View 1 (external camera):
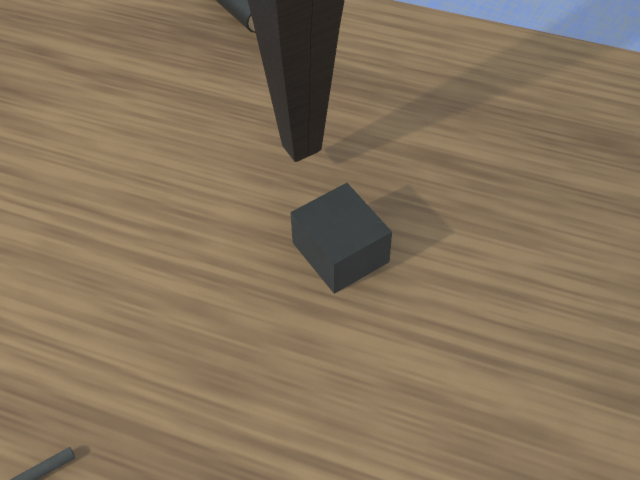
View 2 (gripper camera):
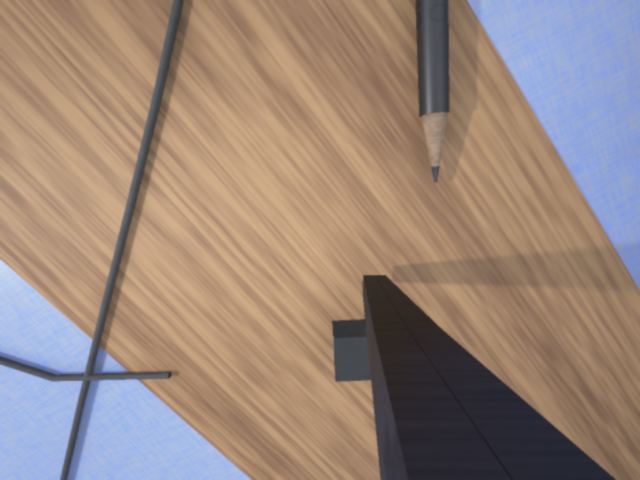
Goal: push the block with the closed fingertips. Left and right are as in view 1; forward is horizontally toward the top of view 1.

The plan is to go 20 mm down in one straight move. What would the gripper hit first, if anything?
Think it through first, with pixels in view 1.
Path of the gripper's tip: [301, 151] to [303, 186]
Height above the table: 11 mm to -9 mm
After 12 mm, a finger hits the table at [308, 160].
Answer: The table
